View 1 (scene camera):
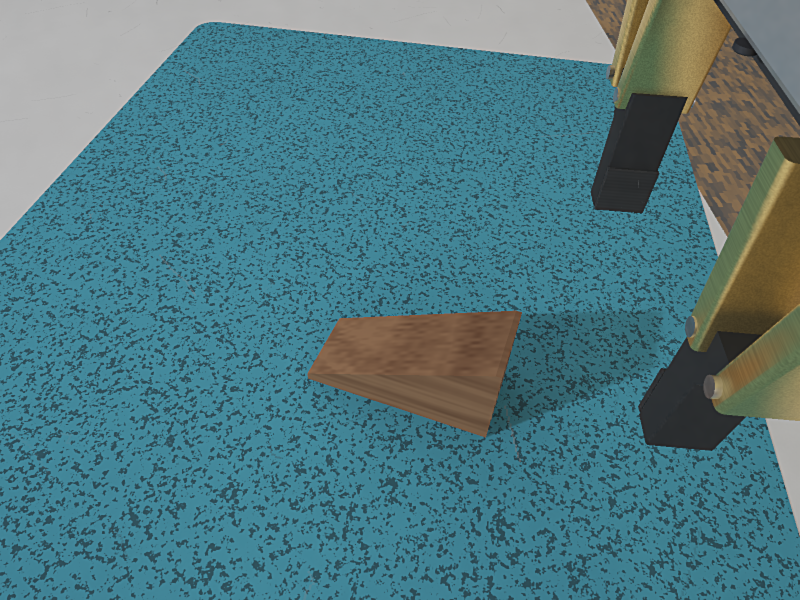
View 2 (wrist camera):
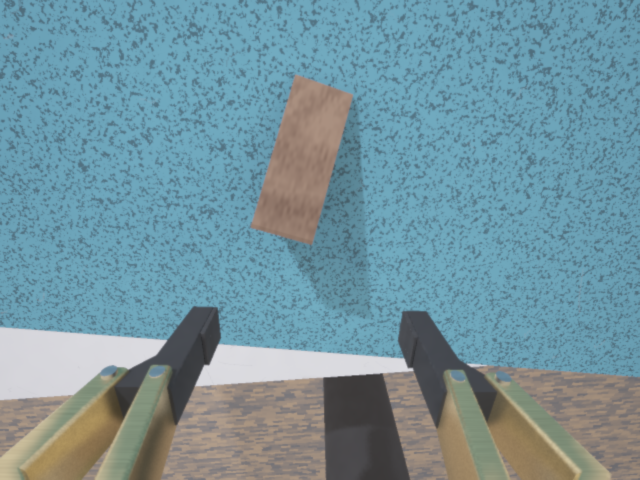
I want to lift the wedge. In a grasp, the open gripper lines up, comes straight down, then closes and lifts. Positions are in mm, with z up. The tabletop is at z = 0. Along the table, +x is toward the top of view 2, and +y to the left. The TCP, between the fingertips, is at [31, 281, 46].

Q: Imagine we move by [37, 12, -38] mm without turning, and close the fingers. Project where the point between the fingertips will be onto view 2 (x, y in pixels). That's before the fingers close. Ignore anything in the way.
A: [287, 220]

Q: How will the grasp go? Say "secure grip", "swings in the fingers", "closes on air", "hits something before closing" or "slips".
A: secure grip

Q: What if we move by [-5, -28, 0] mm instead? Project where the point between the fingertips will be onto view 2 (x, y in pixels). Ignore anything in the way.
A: [371, 332]

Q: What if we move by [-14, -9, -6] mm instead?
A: [330, 340]

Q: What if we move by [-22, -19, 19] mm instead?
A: [354, 393]

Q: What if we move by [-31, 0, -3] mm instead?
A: [311, 370]
